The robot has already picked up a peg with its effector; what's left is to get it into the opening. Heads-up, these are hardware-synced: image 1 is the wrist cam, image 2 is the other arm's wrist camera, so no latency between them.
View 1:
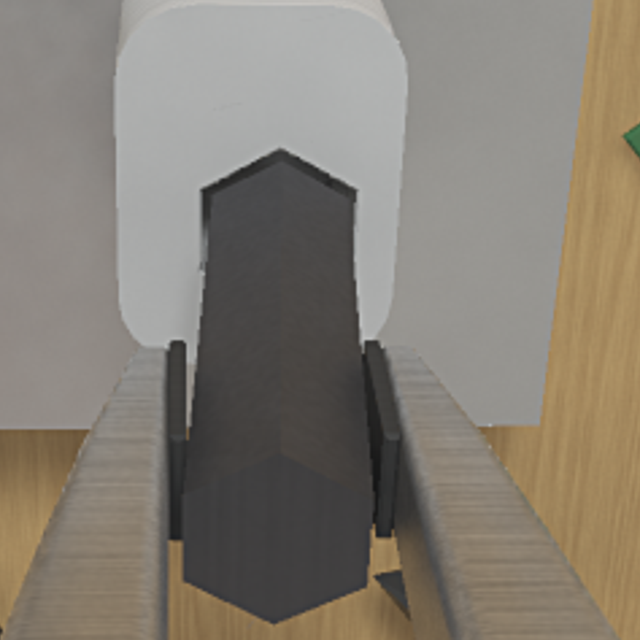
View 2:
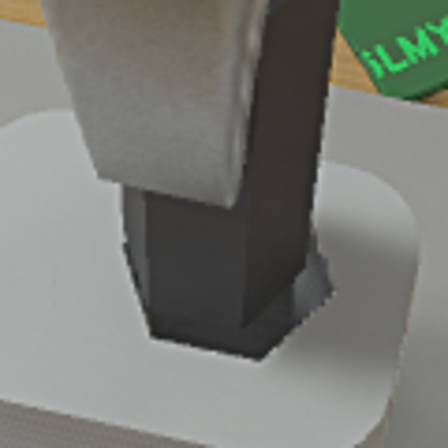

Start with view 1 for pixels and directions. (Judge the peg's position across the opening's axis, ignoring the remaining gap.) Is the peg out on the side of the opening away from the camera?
No
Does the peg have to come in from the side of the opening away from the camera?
No
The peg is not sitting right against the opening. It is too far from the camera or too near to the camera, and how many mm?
Too near to the camera, by 2 mm.
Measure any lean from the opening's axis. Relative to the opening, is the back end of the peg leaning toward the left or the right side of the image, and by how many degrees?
Toward the left side, 4 degrees
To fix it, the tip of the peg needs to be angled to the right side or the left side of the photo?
It needs to be angled to the left side.
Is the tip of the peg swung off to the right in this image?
Yes.
